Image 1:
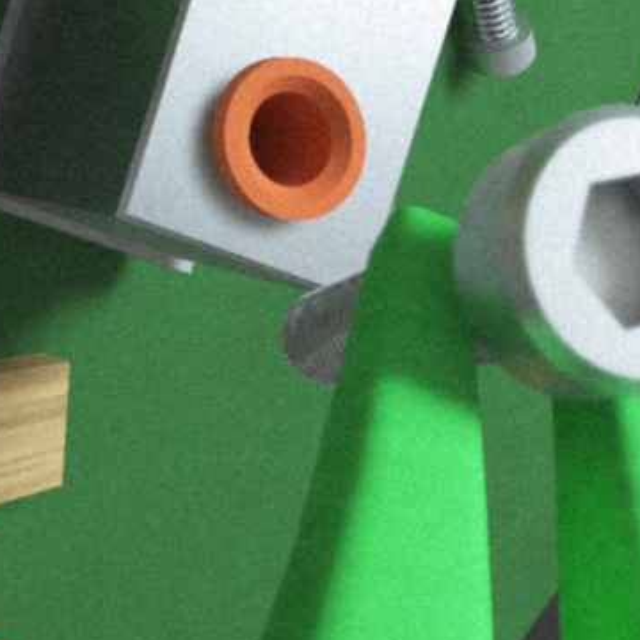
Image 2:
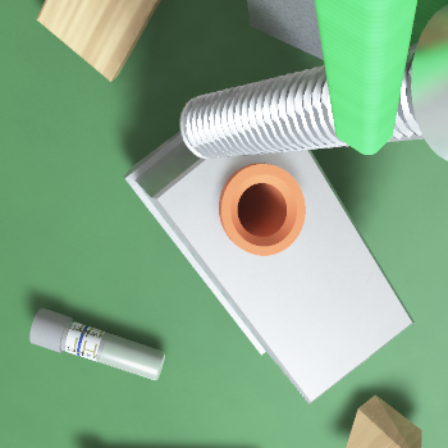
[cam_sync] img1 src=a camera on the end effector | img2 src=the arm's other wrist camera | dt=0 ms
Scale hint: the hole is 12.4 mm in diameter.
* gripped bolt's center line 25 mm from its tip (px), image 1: (388, 321)
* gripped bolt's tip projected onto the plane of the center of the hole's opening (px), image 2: (193, 127)
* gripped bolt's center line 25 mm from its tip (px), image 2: (273, 116)
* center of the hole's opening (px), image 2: (264, 211)
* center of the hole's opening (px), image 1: (298, 140)
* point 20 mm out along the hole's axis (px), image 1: (383, 146)
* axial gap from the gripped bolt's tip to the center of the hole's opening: 16.5 mm
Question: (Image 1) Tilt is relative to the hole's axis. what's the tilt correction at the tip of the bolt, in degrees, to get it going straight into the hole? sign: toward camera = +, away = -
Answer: +18°
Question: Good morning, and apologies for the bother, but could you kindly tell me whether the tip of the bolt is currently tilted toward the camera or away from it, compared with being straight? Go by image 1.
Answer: Away
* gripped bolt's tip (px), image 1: (327, 338)
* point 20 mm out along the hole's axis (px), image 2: (284, 221)
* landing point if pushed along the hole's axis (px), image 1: (263, 318)
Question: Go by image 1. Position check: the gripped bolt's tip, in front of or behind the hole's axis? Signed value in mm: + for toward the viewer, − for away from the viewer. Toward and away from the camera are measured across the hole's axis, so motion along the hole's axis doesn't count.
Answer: 1.4
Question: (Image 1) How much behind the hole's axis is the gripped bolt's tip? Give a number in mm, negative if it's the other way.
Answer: -1.4
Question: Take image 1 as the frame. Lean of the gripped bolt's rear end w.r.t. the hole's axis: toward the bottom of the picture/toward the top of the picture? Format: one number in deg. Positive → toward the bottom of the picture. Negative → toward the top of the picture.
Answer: -11
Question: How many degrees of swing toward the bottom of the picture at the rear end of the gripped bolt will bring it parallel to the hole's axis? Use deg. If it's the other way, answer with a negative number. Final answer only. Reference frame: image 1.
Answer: 11
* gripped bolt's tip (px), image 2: (204, 127)
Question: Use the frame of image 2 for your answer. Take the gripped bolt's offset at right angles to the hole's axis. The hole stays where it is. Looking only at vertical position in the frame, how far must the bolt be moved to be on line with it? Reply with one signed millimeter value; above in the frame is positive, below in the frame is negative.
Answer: -18.1 mm
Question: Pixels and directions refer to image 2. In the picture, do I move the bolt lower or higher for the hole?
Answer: Move it lower in the picture.
